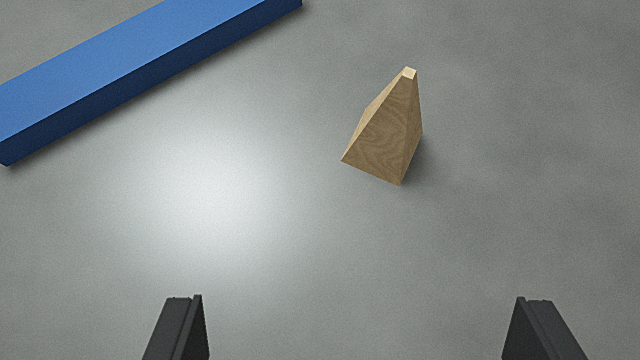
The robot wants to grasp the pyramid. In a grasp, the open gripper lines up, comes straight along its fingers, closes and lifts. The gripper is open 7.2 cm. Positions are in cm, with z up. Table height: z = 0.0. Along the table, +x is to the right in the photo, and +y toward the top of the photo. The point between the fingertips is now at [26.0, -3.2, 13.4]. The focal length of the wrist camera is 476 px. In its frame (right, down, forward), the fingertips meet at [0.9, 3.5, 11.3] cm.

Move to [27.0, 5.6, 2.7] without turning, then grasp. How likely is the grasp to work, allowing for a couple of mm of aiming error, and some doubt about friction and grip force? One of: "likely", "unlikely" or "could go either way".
could go either way

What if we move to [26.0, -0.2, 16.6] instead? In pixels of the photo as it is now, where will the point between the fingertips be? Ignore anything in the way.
[367, 165]

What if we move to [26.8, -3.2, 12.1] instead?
[381, 326]

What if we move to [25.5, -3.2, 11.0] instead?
[331, 326]

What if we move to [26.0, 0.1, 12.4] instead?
[351, 204]
